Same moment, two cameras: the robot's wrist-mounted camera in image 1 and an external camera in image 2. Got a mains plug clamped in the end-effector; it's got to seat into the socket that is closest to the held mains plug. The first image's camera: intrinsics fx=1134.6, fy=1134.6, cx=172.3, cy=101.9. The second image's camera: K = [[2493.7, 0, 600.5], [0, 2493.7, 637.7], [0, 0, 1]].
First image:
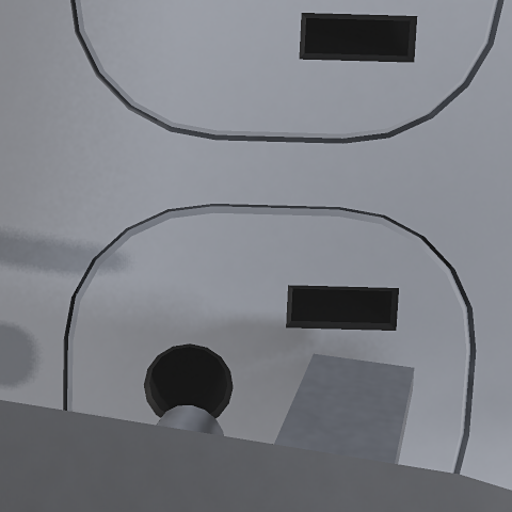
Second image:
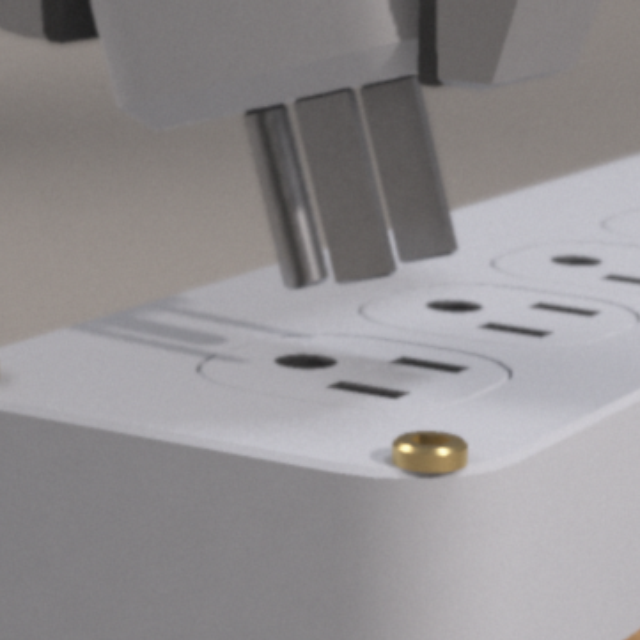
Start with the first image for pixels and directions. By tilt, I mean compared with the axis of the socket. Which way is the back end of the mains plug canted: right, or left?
It's canted left.
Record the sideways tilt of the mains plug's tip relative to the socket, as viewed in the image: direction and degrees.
Right, 16°
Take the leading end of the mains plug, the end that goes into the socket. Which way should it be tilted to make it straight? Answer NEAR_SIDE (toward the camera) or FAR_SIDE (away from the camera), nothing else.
NEAR_SIDE
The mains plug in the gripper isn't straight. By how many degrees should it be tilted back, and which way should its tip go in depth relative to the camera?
4°, tip toward the camera
